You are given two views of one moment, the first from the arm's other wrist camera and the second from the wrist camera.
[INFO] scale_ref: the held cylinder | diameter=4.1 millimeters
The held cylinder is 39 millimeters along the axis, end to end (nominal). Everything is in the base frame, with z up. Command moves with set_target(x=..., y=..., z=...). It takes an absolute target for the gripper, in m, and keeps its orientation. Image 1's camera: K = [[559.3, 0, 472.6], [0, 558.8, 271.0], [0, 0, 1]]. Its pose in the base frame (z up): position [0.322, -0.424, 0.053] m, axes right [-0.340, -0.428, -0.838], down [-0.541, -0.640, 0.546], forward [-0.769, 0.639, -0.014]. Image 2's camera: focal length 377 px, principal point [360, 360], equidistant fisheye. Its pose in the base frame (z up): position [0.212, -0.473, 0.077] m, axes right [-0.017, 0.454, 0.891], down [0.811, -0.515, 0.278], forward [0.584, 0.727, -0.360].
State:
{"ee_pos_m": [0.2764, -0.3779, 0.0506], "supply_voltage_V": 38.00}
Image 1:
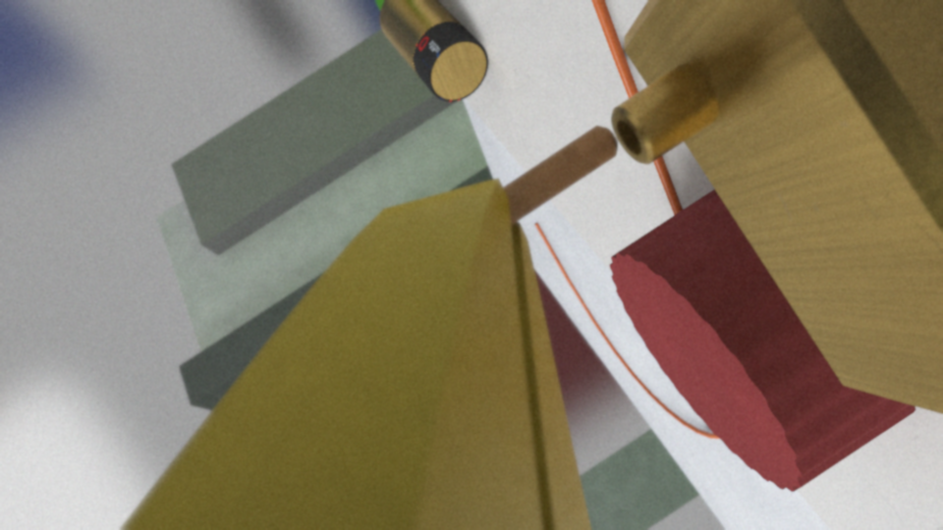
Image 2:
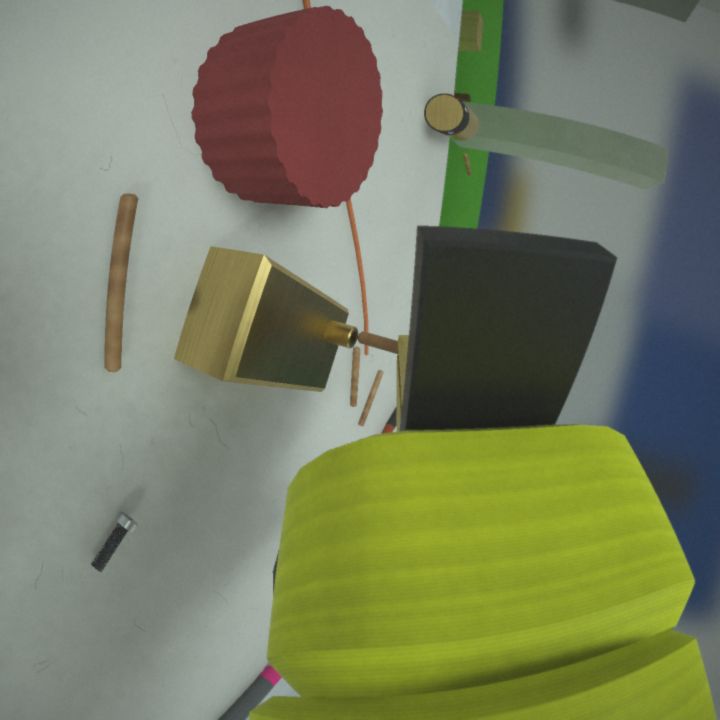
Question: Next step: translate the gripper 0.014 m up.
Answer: set_target(x=0.2764, y=-0.3779, z=0.0646)
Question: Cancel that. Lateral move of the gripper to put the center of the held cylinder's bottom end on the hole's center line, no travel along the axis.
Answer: set_target(x=0.2764, y=-0.3795, z=0.0506)
